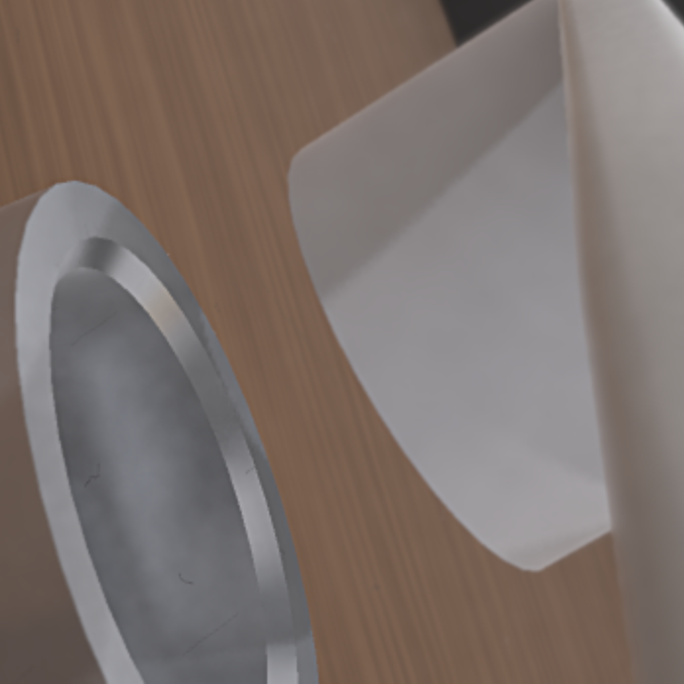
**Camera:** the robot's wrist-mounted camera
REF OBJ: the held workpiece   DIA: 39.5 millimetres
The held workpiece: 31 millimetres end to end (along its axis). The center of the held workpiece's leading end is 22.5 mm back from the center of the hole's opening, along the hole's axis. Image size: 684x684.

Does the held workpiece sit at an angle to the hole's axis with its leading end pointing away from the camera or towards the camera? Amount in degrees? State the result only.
Away, 6.2 deg

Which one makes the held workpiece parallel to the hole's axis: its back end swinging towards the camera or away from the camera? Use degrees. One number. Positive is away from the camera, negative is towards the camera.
6.2

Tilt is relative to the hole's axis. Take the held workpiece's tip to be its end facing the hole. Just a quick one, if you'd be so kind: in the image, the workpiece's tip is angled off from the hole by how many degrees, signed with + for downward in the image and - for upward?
+9.4°

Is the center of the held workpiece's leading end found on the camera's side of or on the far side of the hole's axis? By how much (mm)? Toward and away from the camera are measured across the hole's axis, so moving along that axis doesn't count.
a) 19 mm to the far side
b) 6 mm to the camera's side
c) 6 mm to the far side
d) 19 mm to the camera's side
c
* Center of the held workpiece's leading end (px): (425, 348)
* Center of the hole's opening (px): (182, 497)
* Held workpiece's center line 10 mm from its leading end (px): (523, 288)
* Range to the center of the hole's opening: 15.0 cm
